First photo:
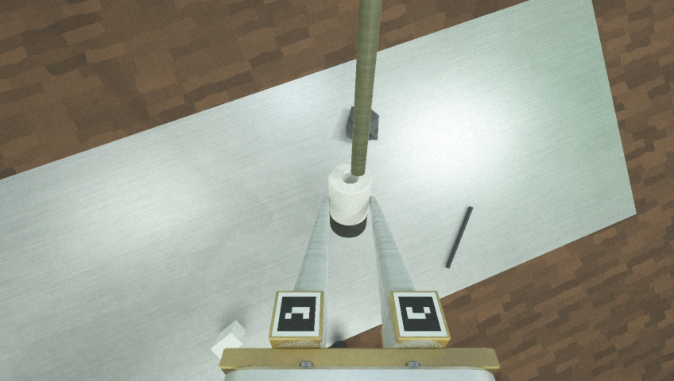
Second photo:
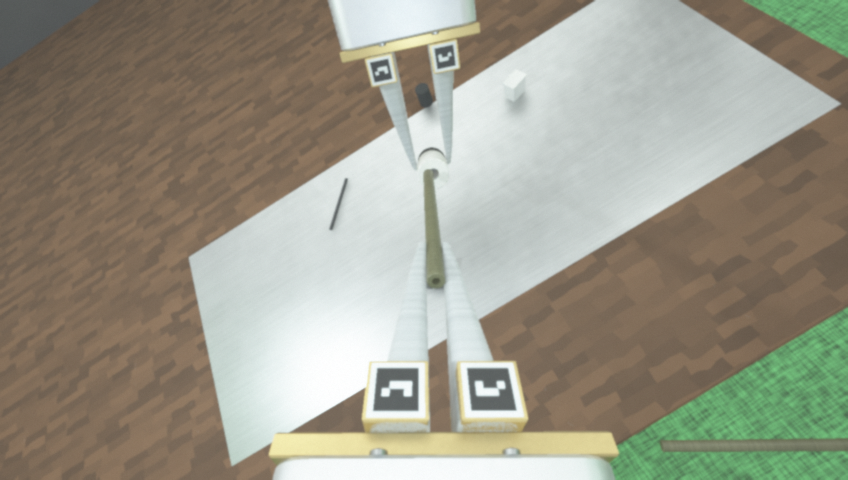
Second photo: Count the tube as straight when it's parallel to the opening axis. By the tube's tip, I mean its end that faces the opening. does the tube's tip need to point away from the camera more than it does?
yes
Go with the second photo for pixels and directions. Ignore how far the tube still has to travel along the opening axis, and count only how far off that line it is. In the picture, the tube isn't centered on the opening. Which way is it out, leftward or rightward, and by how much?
Leftward, 3.9 mm
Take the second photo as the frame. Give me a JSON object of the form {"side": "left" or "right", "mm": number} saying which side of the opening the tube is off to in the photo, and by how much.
{"side": "left", "mm": 3.9}
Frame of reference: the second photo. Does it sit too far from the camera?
No.
